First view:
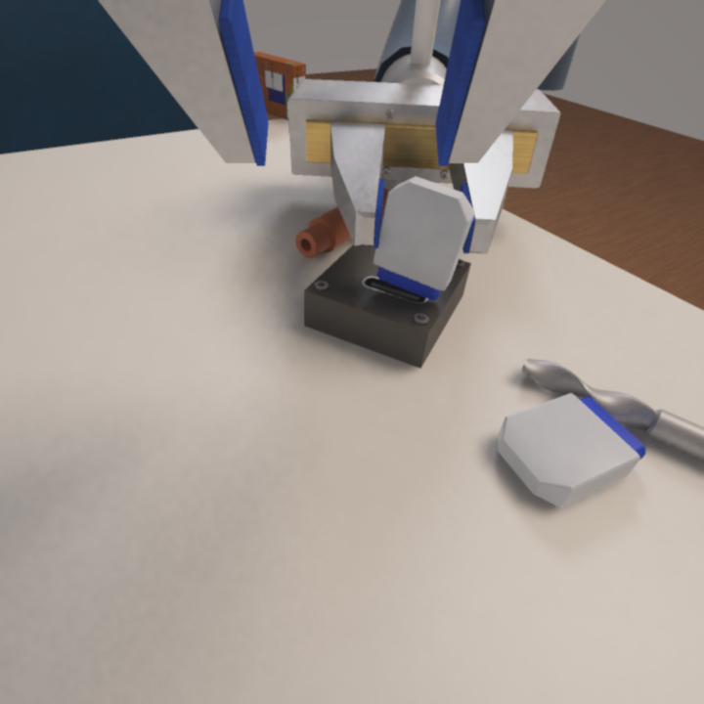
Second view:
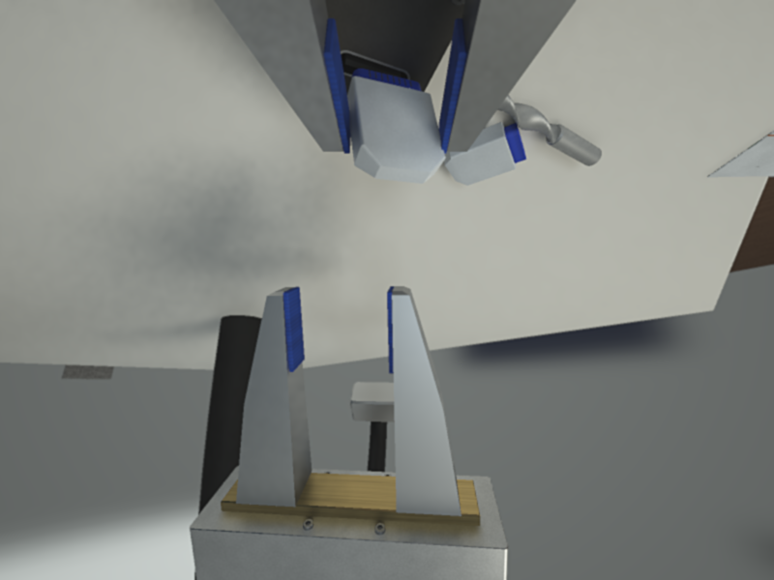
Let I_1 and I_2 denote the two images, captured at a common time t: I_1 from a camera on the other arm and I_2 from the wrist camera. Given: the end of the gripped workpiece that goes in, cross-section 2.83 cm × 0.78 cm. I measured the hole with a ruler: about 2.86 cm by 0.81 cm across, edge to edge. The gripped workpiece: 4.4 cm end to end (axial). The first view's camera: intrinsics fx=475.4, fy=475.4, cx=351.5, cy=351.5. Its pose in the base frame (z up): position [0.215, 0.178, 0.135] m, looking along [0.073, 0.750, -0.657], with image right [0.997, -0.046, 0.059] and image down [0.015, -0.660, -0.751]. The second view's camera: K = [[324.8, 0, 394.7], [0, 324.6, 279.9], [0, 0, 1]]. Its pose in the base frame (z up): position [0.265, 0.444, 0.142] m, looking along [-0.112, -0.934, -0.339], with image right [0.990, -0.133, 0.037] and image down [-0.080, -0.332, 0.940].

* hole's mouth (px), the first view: [394, 289]
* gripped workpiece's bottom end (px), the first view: [407, 285]
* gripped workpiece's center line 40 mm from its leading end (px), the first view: [433, 197]
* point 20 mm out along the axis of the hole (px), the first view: [400, 248]
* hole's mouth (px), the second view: [373, 72]
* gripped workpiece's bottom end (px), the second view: [386, 83]
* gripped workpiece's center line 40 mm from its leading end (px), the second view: [401, 166]
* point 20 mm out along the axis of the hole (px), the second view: [374, 110]
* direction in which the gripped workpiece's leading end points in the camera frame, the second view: [-0.14, -0.94, 0.32]
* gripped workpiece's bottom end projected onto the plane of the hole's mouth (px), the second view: [386, 76]
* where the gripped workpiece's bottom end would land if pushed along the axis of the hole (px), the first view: [406, 293]

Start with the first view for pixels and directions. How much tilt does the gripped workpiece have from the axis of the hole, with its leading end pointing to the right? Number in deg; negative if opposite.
-6

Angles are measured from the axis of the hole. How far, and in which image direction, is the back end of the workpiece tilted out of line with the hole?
6° to the right

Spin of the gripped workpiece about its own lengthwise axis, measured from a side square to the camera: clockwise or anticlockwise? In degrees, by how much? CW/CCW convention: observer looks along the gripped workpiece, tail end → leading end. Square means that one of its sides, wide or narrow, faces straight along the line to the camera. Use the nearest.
clockwise, 12°

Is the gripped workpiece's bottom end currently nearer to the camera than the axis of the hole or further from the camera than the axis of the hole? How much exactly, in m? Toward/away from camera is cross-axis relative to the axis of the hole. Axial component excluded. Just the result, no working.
nearer, 0.0016 m

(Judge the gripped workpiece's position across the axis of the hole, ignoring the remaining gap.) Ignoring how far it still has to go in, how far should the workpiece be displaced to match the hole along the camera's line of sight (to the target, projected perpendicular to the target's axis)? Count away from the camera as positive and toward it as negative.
+1.6 mm

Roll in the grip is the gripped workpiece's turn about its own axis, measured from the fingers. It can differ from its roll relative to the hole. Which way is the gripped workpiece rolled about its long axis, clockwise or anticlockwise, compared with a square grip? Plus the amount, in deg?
clockwise, 21°

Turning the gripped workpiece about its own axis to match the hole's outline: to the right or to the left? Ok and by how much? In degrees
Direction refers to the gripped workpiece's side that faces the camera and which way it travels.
left, 1°
